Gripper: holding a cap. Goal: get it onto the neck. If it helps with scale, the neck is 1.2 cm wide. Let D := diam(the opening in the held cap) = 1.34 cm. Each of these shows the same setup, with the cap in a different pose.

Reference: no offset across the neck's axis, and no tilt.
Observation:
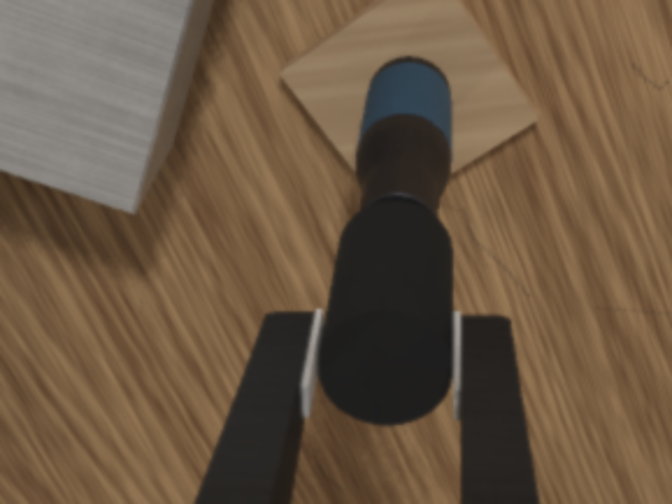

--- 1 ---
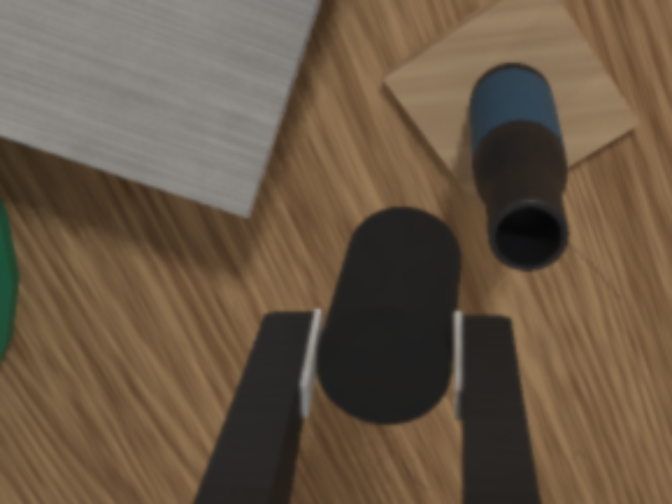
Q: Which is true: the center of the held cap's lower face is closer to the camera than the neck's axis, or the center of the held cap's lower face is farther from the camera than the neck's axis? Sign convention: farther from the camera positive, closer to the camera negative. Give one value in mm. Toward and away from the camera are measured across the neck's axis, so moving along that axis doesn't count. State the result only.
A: -2
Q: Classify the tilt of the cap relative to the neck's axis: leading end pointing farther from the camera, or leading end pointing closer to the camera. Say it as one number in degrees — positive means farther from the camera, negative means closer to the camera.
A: 3
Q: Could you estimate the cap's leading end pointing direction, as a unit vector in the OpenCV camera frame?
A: [0.11, -0.42, 0.90]
